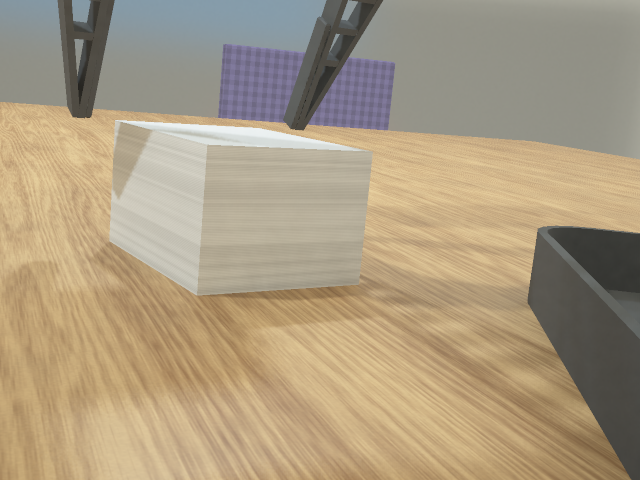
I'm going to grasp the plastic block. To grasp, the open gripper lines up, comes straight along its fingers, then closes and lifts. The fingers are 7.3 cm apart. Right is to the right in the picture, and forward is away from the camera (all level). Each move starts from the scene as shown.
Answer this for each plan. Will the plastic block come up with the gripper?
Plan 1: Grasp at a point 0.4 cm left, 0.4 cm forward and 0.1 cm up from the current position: No
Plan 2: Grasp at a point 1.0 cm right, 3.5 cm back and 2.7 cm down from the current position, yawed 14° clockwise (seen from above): No
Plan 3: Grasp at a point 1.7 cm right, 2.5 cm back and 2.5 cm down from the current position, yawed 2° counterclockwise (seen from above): Yes
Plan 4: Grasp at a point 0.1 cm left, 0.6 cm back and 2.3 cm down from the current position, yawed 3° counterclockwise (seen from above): Yes
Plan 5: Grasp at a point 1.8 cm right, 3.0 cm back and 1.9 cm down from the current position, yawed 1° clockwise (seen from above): Yes
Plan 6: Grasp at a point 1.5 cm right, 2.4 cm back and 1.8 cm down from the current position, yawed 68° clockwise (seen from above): No
